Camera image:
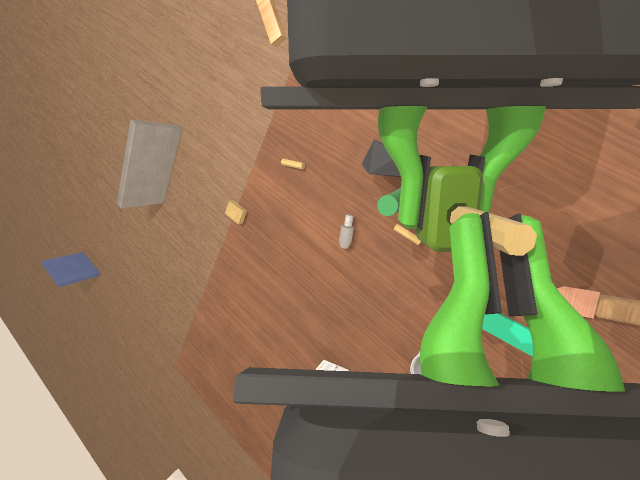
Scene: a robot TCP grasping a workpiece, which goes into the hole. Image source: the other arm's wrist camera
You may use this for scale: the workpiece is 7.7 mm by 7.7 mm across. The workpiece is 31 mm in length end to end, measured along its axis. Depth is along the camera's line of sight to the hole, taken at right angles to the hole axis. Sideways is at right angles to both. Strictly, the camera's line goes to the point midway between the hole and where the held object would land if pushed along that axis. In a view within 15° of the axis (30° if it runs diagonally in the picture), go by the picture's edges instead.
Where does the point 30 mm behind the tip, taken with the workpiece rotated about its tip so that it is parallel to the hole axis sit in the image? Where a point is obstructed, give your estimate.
(517, 239)
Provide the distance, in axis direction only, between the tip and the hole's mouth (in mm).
0 mm
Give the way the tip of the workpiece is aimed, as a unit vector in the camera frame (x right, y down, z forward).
[0.00, -0.25, 0.97]
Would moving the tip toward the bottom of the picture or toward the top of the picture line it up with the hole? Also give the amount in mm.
0 mm
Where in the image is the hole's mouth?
(459, 215)
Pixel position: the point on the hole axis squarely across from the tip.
(459, 215)
